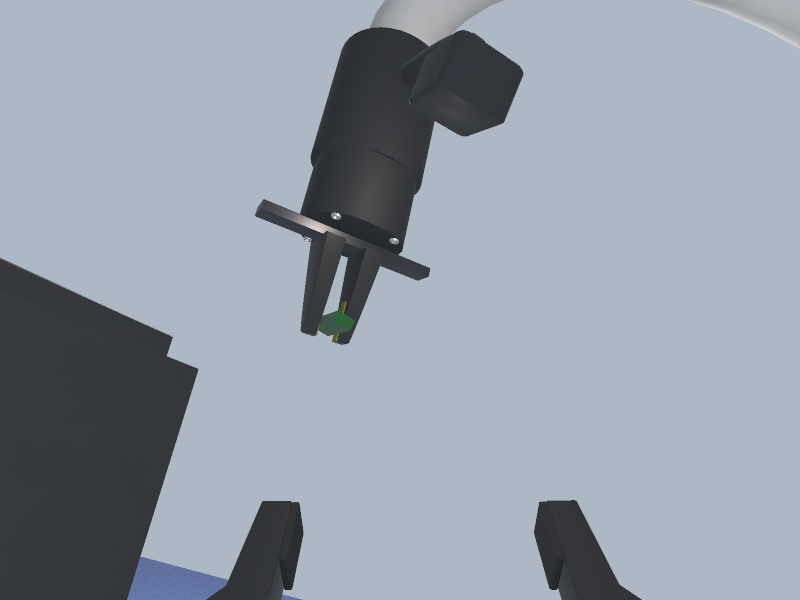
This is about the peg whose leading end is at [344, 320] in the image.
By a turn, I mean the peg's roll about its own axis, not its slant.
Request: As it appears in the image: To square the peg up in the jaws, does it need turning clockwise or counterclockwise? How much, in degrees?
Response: 15° counterclockwise
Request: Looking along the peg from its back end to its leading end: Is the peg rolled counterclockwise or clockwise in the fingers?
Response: counterclockwise
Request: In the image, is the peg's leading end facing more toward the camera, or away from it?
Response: toward
